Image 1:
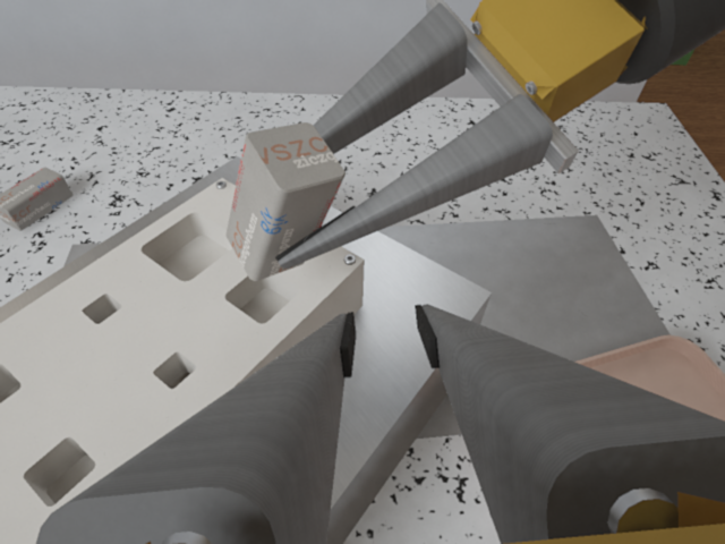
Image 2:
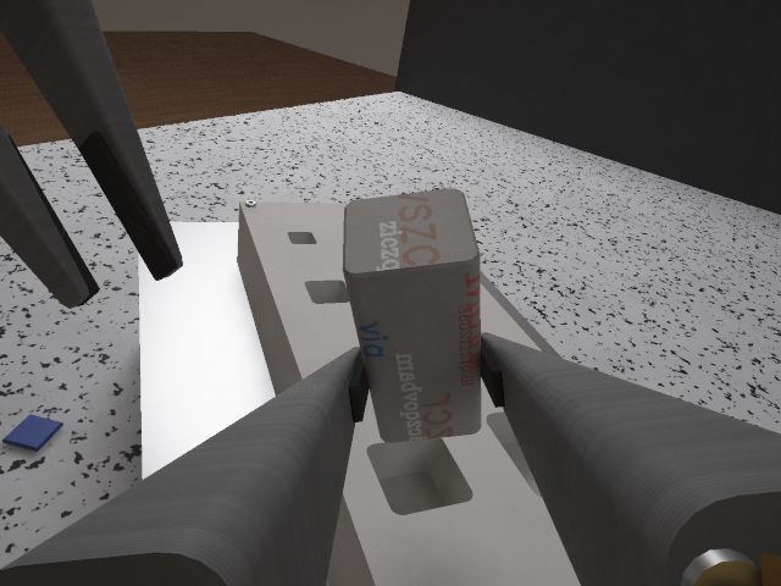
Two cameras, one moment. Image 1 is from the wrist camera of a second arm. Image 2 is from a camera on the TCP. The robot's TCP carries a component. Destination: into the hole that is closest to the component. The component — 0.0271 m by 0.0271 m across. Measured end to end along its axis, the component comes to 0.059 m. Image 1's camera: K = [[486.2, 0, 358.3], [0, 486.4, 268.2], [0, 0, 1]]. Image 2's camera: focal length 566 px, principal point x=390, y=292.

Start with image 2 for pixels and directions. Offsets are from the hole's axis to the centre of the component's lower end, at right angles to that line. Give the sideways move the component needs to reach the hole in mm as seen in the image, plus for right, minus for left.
+4 mm
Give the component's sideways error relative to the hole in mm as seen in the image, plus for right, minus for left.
-4 mm
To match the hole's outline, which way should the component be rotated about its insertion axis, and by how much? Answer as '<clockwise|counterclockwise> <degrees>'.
counterclockwise 18
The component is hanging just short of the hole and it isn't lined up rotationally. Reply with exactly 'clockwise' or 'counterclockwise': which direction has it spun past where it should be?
clockwise
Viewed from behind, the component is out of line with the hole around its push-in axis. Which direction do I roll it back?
Counterclockwise
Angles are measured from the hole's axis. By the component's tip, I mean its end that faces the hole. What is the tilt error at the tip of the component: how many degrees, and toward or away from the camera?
16° away from the camera
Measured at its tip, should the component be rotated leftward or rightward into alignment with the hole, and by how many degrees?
Leftward, 13°
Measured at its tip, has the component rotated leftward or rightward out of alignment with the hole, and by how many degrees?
Rightward, 13°
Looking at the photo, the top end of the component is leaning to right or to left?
left
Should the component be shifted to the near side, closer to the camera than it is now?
No
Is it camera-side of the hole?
Yes.
